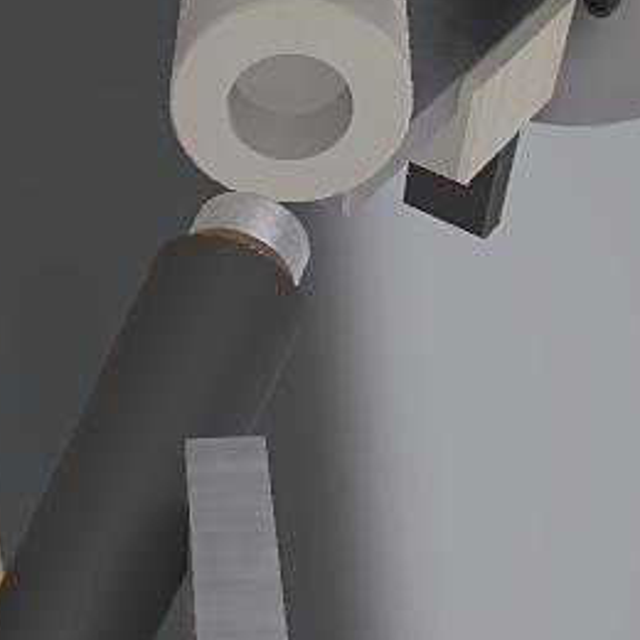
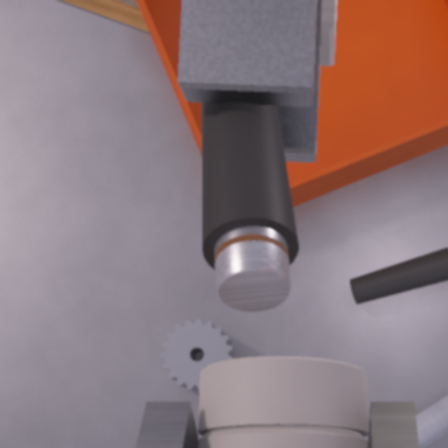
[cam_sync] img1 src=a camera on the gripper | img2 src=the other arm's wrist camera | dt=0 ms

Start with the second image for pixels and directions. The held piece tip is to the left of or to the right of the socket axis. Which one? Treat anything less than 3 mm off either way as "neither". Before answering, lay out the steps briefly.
Tip at [254, 291], socket at [284, 374]
Gap along the axis ≈ 14.3 mm
Pushed straight in, it lands at [253, 378]
Its miss has a component of 31.5 px to the left
Scale that way ≈ 6.34 px/mm
Offset = 31.5 / 6.34 = 5.0 mm
Answer: left

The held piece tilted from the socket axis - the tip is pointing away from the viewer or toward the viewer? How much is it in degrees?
toward, 18 degrees

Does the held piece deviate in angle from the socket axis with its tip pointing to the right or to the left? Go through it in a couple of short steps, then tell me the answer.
Tip at [254, 291]
30 mm back along its center line: [243, 155]
If it were straight, that would be at [257, 121]
The difference has a component of 14.8 px to the left
At about 5.74 px/mm, that's 14.8 / 5.74 = 2.6 mm
Its rear end leans asin(2.6 / 30) = 5° that way, so its tip points to the right
Answer: right

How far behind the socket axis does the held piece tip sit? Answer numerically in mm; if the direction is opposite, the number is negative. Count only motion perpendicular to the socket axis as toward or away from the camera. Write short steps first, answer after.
The second image: tip at [254, 291], socket at [284, 374]
The first image: tip at [254, 234], socket at [289, 109]
Let g be the gap along the axis, d the offset away from the second image's camera, and s the offset to the right in the second image
s ≈ -5.0 mm
In the second image it looks 13.4 mm out along the axis: 0.98 g - 0.2 d = 13.4
In the first image it looks -3.3 mm across the axis (right is positive): -1.0 d - 0.06 s = -3.3
Solving: g = 14.4 mm, d = 3.6 mm
Answer: +3.6
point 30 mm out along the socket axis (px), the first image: [284, 303]
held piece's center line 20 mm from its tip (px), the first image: [185, 381]
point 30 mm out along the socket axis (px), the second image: [286, 192]
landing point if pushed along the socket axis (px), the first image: [259, 148]
